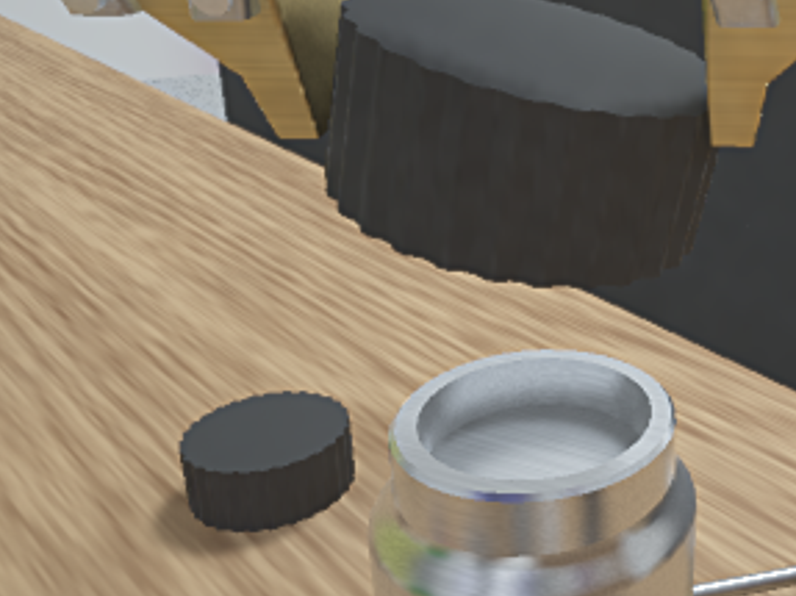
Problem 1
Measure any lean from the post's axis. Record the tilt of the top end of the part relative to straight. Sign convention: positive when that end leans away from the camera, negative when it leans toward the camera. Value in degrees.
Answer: -5°
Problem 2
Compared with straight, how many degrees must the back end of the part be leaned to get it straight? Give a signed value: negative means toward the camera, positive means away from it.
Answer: +5°
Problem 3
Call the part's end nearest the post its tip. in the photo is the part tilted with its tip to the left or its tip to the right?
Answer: left
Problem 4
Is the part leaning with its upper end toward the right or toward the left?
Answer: Its upper end is leaning toward the right.
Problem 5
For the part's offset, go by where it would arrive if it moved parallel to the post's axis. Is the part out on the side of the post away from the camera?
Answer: No
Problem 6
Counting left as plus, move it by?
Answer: -1.6 mm
